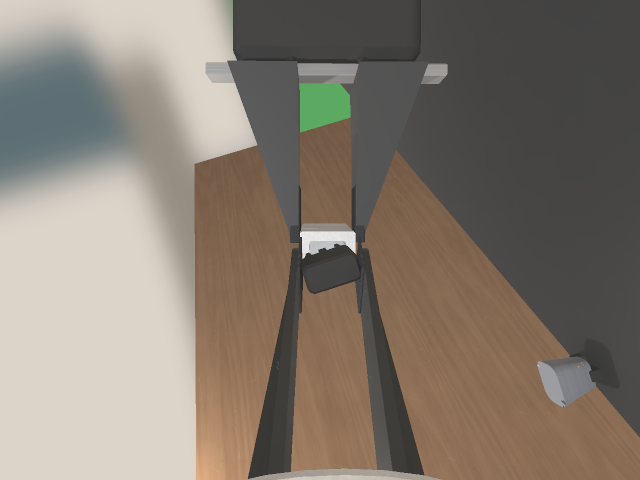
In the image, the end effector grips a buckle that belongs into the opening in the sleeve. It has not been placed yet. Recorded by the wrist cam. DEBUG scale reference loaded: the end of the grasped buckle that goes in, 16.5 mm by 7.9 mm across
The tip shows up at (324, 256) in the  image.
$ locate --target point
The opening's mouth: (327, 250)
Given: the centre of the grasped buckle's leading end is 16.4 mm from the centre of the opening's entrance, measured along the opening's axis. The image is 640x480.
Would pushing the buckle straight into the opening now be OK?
No. Tilt the buckle's rear end 3° left, pivoting on its tip. Twist it 17° clockwise, as seen from its rear end. Move the buckle 2.2 mm right and 0.5 mm up in the image. Then guide it straight in.

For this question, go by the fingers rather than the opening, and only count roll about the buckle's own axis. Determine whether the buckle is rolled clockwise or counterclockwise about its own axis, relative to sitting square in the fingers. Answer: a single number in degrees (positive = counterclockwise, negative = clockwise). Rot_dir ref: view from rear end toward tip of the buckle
17
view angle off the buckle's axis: 10°
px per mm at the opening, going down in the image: 2.1
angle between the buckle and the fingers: 30°
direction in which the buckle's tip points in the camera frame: [-0.07, -0.12, 0.99]
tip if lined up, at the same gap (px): (329, 255)
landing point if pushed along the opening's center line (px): (323, 251)
